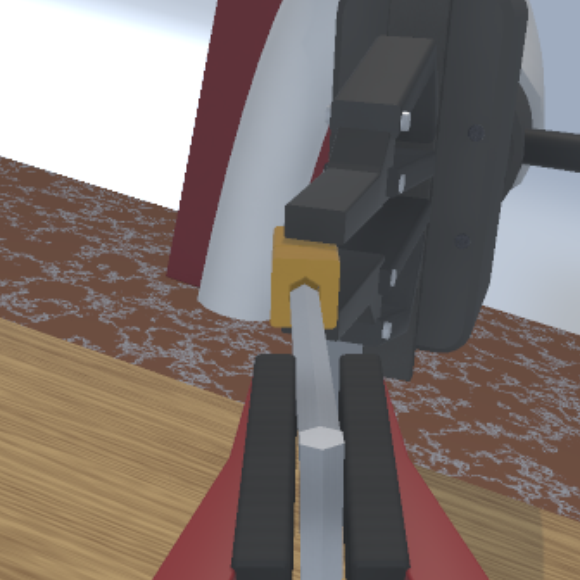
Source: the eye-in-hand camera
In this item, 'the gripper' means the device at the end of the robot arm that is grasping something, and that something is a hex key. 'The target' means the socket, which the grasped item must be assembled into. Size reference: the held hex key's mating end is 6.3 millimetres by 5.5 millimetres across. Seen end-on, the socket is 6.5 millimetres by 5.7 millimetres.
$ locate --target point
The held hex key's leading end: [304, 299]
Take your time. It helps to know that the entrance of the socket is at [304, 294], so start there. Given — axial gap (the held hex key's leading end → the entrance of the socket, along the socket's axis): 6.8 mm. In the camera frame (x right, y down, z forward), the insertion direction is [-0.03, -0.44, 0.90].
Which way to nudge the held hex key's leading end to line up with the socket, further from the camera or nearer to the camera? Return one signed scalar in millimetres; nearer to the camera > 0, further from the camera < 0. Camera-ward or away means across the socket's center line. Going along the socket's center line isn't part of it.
-2
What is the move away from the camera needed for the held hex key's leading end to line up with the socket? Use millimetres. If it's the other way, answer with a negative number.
2
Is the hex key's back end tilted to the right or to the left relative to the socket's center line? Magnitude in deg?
Right, 0.9°
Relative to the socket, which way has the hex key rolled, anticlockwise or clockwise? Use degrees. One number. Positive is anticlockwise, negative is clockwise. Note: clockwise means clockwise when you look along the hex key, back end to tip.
2.5
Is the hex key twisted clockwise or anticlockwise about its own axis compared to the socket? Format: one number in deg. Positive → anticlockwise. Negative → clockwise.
2.5
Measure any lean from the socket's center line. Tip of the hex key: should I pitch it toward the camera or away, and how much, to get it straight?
Toward, 2.2°
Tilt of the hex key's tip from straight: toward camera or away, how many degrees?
Away, 2.2°
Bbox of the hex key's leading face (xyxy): [290, 284, 318, 313]
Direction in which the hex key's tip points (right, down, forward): [-0.04, -0.40, 0.91]
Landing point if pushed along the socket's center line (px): [303, 287]
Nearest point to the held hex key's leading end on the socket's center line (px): [305, 306]
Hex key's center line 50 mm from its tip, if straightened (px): [310, 422]
